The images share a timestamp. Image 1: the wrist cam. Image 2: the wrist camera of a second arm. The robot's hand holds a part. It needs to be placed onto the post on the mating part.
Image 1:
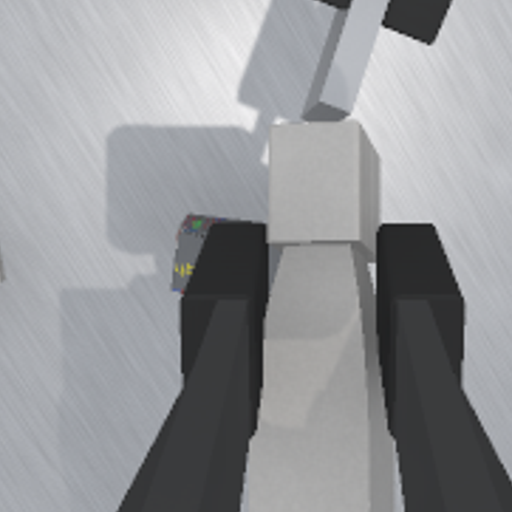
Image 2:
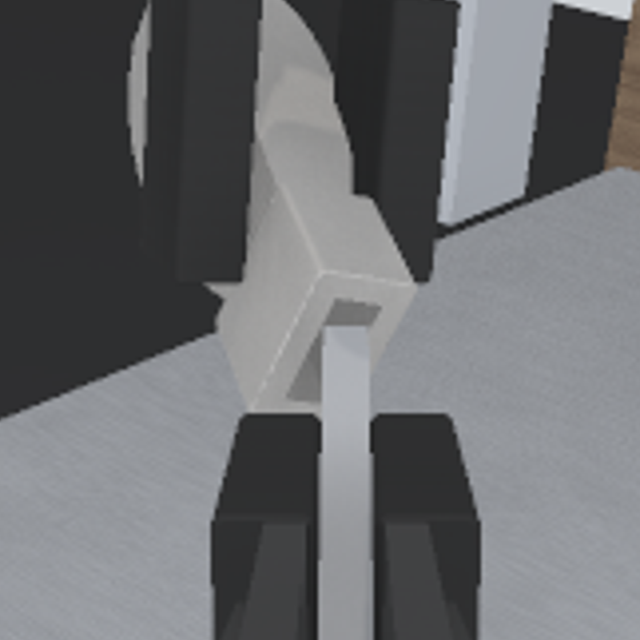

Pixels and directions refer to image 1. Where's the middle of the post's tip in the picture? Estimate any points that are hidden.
(324, 116)

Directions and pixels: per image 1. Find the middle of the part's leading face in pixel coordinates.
(327, 141)

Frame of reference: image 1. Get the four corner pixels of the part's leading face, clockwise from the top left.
(267, 123), (359, 119), (381, 157), (300, 160)

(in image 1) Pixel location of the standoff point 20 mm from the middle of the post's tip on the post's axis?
(285, 234)

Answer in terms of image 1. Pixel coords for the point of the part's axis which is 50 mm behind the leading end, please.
(327, 461)

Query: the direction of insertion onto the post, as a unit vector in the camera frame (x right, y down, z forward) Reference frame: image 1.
[0.30, -0.94, 0.13]

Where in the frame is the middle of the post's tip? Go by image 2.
(345, 375)

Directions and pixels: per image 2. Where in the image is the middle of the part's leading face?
(332, 353)

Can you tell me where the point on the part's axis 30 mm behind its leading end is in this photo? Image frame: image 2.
(269, 209)

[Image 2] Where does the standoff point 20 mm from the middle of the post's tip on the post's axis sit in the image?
(345, 280)

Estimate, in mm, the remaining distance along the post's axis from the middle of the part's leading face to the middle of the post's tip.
3.8 mm

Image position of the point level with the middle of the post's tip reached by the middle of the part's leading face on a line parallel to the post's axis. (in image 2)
(332, 372)

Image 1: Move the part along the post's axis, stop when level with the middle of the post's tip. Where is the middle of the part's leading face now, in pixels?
(335, 119)

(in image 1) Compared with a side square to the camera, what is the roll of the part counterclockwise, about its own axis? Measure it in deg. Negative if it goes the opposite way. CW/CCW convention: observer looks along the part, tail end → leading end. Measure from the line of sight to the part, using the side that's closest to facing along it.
+10

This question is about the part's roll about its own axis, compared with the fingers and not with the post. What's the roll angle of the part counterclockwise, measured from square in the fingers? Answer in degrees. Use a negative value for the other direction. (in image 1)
+11

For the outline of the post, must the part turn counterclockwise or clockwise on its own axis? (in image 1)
Clockwise

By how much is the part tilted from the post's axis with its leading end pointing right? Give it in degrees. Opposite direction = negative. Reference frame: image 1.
-18

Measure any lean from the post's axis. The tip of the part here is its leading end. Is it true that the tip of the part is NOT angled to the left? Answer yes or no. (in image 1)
no

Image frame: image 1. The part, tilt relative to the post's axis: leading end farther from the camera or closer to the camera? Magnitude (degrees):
Farther, 3°

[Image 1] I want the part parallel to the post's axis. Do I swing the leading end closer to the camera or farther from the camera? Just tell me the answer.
Closer
